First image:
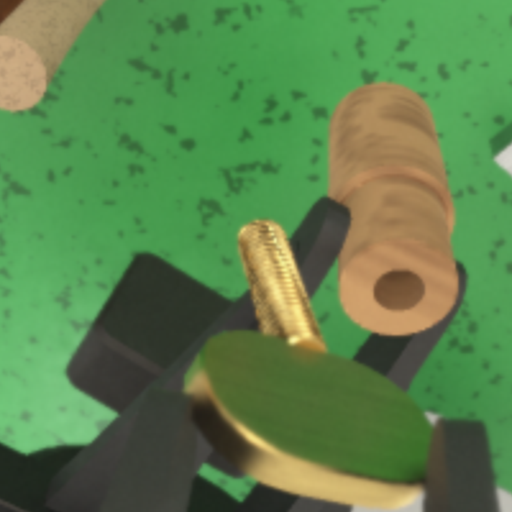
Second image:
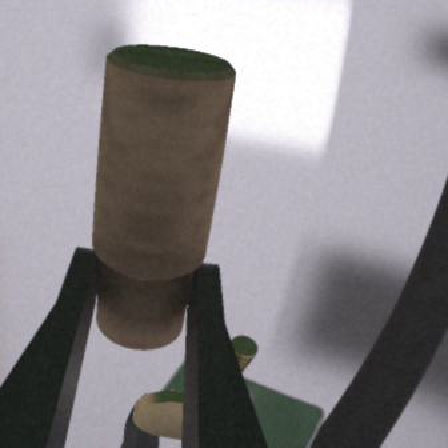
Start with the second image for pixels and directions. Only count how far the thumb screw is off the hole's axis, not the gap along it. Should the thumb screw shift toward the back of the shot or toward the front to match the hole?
Toward the front

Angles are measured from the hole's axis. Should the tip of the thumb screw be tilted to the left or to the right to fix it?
The tip should be tilted to the left.

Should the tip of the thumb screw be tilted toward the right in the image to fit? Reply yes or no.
no

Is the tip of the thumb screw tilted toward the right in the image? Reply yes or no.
yes

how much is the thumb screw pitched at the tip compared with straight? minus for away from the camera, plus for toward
+4°

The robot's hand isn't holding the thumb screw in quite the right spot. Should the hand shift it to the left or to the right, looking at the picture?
It should shift it to the left.

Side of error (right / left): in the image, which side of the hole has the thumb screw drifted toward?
Right
